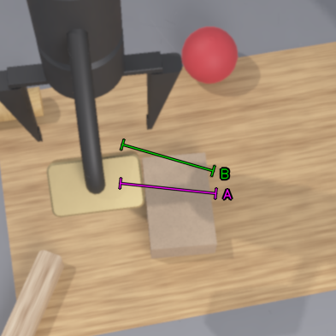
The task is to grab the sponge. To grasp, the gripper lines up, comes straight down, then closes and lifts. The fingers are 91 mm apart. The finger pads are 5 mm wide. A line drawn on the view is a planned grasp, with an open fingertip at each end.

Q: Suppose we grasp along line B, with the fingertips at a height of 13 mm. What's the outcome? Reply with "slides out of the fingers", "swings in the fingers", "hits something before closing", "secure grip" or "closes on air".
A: slides out of the fingers
